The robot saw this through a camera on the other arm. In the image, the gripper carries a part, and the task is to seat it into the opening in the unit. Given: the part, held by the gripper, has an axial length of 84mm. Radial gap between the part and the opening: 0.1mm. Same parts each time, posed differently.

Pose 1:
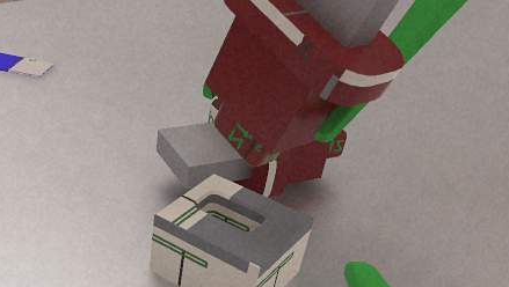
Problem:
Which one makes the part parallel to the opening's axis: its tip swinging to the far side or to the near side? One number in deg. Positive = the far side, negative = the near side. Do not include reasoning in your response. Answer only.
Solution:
-9

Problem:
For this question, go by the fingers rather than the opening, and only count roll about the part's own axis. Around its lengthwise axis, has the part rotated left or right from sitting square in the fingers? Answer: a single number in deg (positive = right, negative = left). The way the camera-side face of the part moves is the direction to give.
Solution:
-14

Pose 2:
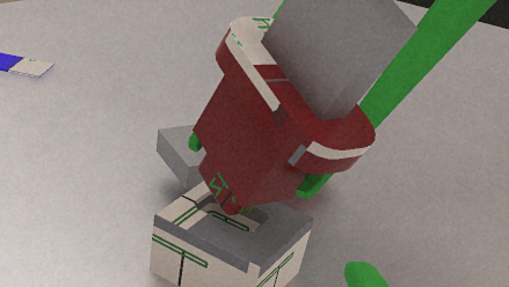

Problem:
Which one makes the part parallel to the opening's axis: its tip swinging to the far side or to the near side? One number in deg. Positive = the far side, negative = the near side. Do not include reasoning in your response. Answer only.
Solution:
-10

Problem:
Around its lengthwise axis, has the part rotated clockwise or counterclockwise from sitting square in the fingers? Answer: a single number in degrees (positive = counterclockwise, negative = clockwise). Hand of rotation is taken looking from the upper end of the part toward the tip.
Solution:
-21
